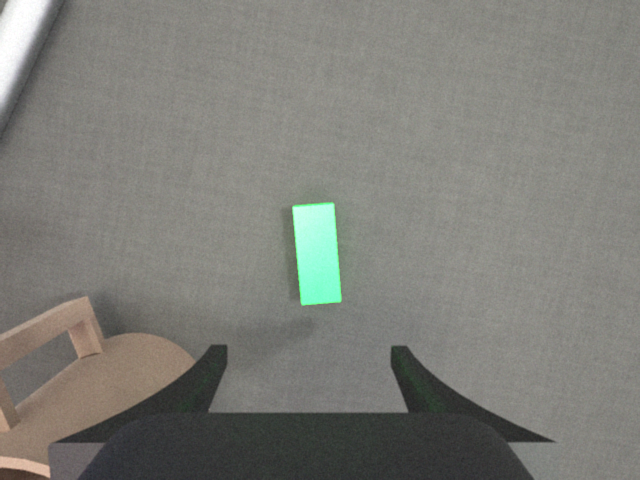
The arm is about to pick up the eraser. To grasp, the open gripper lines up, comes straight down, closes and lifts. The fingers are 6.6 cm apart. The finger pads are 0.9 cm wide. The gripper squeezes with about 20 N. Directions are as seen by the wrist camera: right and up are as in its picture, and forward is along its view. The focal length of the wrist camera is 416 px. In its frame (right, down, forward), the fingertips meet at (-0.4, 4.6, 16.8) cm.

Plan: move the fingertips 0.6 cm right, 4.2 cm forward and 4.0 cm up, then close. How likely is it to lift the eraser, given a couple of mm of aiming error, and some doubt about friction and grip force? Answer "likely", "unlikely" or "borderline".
borderline

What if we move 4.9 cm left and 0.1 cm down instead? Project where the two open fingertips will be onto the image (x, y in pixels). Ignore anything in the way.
(104, 355) and (268, 356)

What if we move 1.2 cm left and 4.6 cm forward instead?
(224, 329) and (353, 330)

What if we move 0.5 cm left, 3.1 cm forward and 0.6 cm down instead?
(231, 348) and (369, 349)

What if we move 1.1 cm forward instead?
(233, 347) and (386, 348)

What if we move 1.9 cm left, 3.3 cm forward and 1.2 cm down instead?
(202, 359) and (339, 360)

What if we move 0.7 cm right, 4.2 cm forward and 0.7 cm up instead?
(259, 317) and (389, 318)

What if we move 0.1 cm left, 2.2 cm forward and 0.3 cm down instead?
(236, 347) and (380, 348)
